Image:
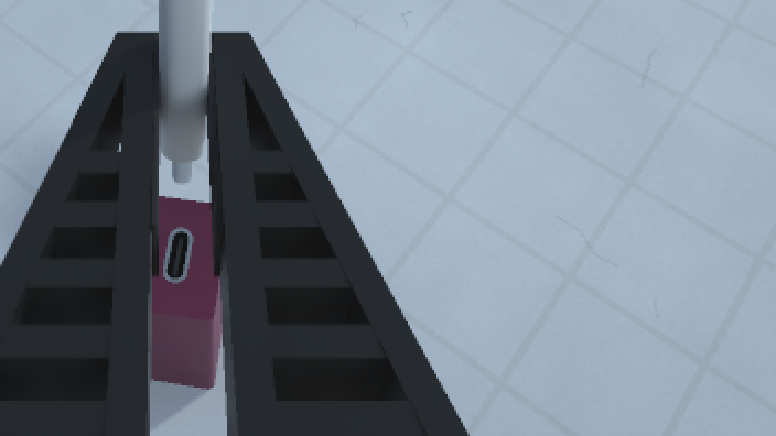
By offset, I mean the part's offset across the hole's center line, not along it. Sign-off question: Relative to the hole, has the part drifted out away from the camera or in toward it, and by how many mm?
In toward the camera, 6.8 mm
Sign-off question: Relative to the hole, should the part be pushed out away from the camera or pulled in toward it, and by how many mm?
Out away from the camera, 6.8 mm
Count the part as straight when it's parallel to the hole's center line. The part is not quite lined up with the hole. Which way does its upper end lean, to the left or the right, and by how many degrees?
To the right, 2°
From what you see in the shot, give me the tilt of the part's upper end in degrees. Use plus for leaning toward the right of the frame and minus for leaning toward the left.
2°
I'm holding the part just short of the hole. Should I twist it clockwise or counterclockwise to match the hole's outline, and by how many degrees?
Clockwise, 10 degrees.
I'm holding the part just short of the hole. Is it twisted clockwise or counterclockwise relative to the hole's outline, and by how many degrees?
Counterclockwise, 10 degrees.
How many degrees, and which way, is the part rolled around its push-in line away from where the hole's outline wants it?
10° counterclockwise.
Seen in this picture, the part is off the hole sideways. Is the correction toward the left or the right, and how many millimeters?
Toward the left, 1.3 mm
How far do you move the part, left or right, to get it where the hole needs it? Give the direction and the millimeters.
1.3 mm left
